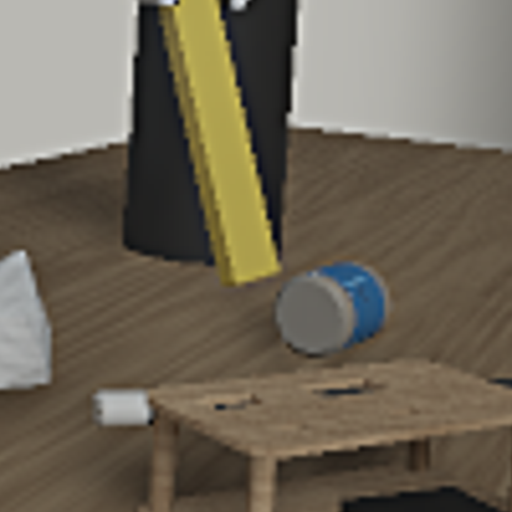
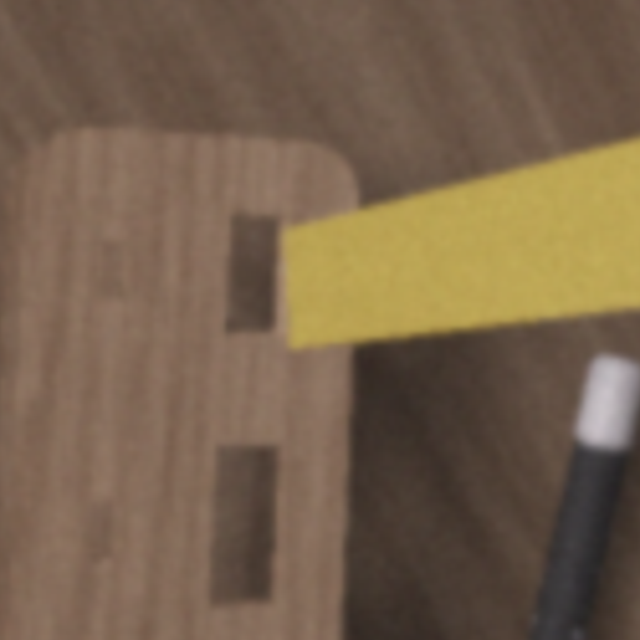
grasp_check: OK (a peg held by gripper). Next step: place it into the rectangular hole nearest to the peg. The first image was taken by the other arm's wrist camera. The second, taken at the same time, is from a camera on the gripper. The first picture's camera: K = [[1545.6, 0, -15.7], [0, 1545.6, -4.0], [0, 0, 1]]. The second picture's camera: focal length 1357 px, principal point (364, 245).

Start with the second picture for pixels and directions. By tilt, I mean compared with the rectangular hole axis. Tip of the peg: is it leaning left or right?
Left.
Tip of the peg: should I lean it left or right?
Right.
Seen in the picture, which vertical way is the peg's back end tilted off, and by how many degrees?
Up, 8°
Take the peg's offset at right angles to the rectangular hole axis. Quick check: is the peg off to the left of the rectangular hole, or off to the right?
It's off to the left.
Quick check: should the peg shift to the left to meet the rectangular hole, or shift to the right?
It should shift to the right.
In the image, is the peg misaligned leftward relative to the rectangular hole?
Yes
